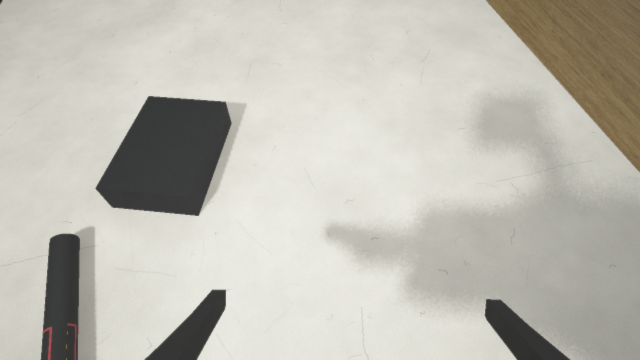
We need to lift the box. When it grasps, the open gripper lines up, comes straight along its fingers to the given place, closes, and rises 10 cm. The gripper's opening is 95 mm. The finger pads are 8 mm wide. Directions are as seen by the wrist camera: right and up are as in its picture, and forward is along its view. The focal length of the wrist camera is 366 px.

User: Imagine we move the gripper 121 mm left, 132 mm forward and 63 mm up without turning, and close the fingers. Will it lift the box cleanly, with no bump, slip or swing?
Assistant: Yes.
